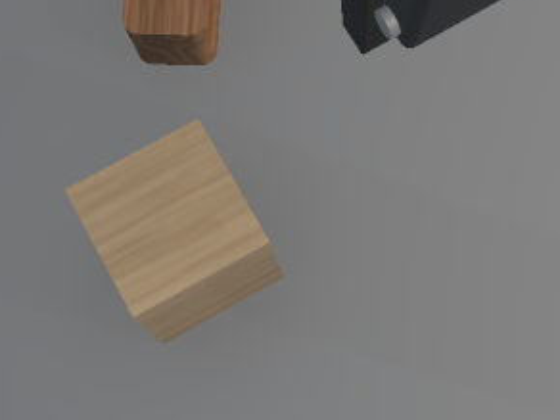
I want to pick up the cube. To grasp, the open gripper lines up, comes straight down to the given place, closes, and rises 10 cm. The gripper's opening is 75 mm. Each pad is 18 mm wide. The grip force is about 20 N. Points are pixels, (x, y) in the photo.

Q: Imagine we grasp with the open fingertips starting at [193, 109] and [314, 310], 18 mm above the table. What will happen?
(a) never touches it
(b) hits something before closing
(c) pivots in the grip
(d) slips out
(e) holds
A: e
